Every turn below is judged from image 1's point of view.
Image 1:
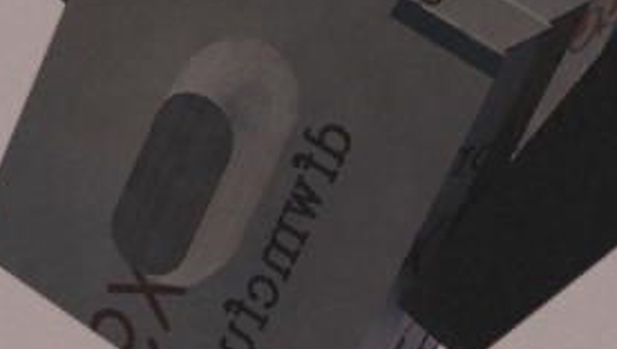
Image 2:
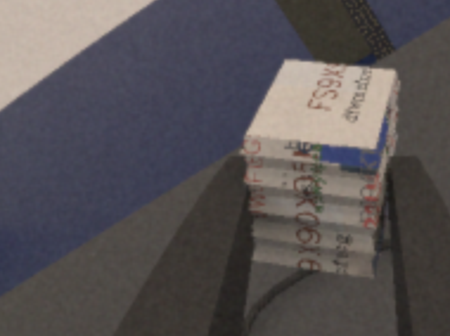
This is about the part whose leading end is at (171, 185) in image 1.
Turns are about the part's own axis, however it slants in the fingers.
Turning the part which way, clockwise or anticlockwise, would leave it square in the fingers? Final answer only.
Clockwise
